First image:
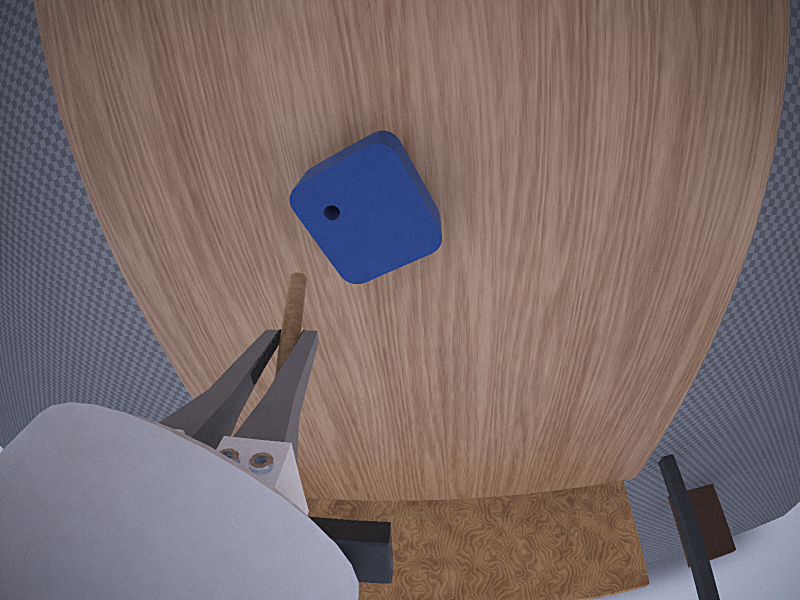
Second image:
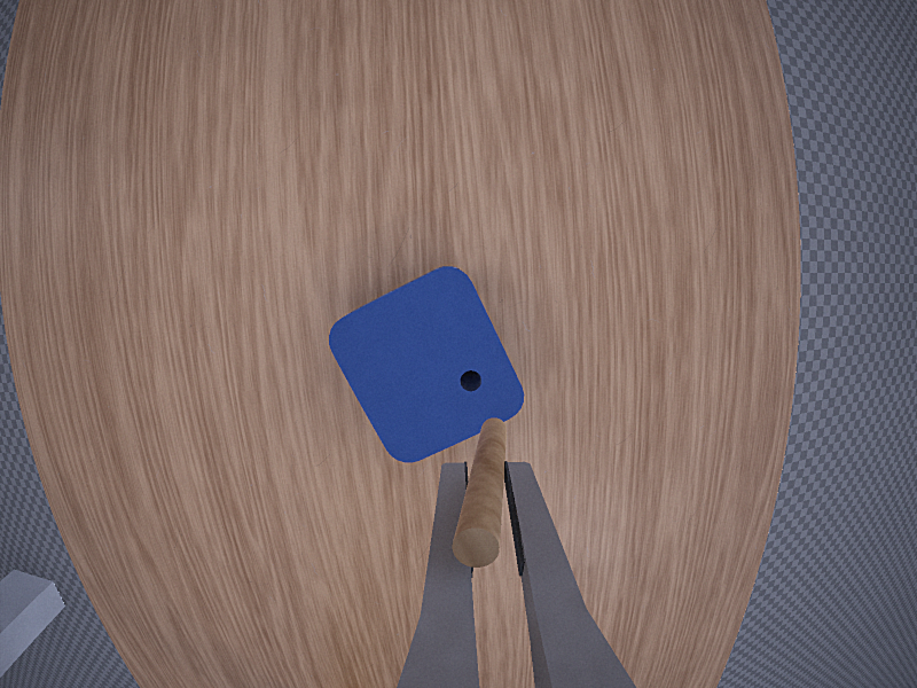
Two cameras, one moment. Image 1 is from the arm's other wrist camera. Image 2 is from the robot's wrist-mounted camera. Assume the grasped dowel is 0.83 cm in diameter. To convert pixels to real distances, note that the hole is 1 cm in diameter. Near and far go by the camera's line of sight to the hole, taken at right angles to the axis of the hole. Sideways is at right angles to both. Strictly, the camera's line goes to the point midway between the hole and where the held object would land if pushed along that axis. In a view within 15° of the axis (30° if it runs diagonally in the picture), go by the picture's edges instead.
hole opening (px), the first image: (331,212)
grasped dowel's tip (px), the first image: (298,279)
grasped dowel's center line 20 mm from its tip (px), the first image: (294,308)
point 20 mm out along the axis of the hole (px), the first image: (325,228)
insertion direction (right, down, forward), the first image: [0.04, -0.60, 0.80]
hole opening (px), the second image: (470,381)
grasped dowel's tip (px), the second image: (494,430)
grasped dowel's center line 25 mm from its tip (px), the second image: (490,455)
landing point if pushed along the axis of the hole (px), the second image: (479,376)
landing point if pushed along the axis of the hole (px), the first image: (326,216)
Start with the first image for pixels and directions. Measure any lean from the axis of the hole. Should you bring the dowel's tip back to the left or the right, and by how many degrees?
The right, 9.4°
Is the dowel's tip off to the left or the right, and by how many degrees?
The left, 9.4°
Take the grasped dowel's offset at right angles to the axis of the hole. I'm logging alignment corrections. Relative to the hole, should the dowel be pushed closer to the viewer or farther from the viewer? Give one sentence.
It should be pushed closer to the viewer.
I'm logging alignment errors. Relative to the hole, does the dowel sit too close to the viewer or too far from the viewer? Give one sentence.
It sits too far from the viewer.
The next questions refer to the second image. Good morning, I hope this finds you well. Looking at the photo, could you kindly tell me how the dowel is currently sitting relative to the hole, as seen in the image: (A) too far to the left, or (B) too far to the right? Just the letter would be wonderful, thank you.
B
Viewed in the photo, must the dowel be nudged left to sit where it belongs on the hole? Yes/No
Yes
